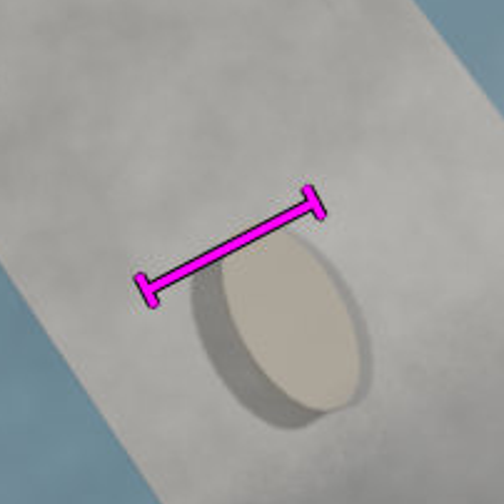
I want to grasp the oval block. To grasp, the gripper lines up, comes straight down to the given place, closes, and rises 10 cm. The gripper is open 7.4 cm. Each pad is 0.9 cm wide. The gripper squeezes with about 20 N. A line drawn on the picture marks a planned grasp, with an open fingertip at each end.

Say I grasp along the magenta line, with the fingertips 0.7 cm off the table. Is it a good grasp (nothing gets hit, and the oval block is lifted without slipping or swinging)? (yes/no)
no
